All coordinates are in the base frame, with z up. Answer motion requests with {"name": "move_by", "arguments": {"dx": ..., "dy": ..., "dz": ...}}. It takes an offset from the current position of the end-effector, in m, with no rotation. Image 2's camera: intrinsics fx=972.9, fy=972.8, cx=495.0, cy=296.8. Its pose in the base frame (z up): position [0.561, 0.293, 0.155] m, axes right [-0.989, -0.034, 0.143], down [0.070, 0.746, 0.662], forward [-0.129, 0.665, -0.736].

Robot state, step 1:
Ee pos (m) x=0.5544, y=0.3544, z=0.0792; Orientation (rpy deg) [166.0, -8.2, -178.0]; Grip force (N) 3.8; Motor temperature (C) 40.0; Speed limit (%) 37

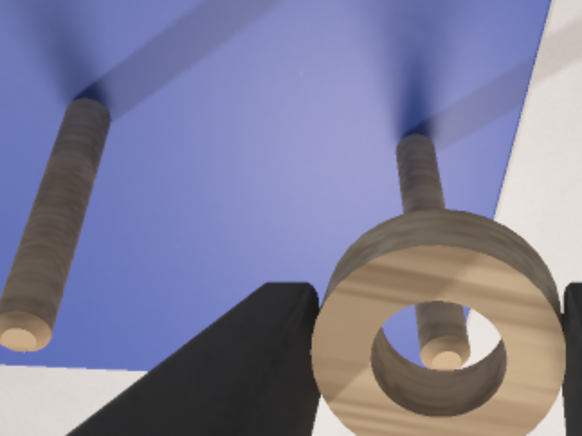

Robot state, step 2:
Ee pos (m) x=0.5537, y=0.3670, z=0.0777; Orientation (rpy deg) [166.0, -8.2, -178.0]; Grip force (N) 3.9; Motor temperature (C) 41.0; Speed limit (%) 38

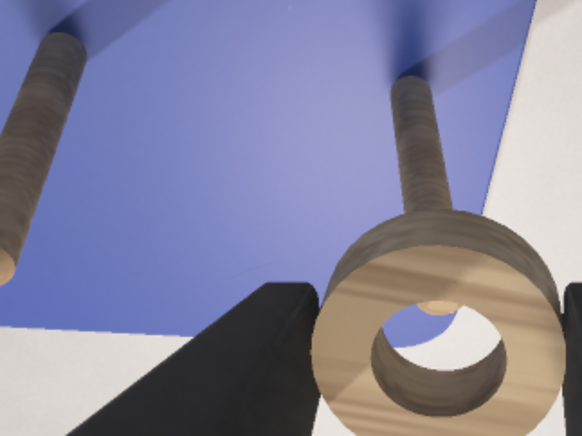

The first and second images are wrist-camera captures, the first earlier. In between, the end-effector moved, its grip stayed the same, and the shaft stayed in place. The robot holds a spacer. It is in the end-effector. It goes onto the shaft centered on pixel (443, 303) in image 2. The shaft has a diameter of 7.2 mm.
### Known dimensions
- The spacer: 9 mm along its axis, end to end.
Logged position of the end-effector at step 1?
x=0.5544, y=0.3544, z=0.0792

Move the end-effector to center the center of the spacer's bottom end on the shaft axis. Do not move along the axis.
{"name": "move_by", "arguments": {"dx": -0.0016, "dy": 0.0120, "dz": 0.0000}}

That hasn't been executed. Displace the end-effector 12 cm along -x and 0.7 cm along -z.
{"name": "move_by", "arguments": {"dx": -0.1200, "dy": 0.0000, "dz": -0.0070}}
